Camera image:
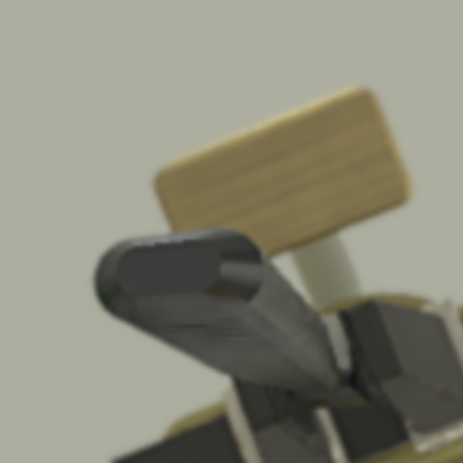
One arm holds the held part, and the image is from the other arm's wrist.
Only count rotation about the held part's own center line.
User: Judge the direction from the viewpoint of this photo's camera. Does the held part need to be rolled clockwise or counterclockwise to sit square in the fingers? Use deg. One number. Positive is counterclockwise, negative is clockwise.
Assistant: +16
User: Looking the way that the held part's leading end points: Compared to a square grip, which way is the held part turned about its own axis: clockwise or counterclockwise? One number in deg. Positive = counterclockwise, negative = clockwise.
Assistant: +16
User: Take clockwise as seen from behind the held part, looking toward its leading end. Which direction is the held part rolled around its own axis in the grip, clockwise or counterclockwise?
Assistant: Counterclockwise
